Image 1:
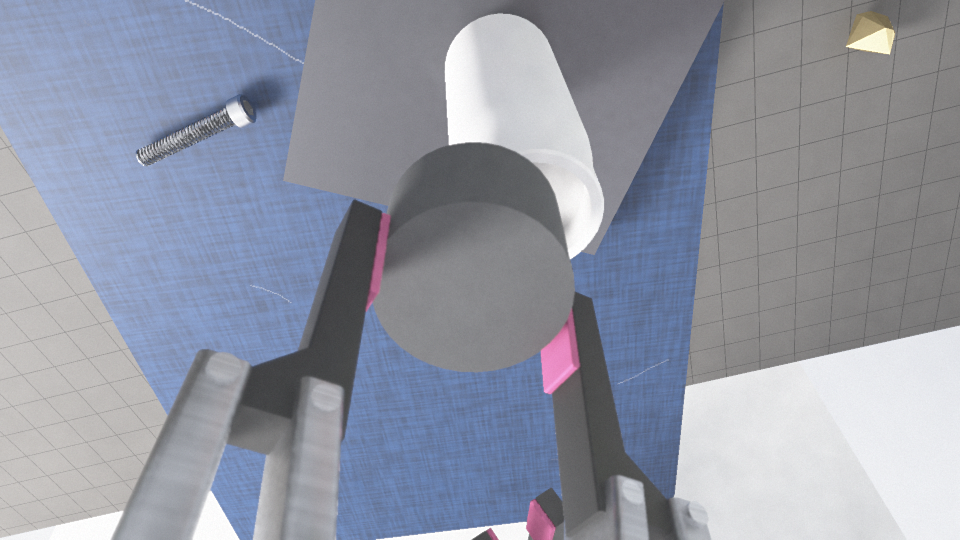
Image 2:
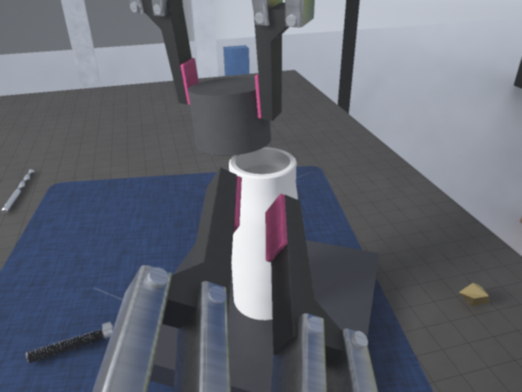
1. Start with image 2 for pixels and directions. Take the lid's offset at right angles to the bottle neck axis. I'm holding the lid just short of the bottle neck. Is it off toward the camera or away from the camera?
It's off away from the camera.

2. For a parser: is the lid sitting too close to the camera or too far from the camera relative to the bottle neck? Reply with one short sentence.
It is too far from the camera.

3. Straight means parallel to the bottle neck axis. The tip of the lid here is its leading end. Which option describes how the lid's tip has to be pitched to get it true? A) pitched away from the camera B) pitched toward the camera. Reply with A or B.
A

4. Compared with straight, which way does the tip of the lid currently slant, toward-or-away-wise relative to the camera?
Toward the camera

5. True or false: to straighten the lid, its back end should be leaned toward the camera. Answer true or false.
true

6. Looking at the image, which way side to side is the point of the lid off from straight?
Right

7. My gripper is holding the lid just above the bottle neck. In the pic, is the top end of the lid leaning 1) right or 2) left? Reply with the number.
2

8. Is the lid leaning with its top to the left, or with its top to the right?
Top to the left

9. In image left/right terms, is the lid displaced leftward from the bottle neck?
Yes

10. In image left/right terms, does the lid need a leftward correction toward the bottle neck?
No

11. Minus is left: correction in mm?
15.9 mm
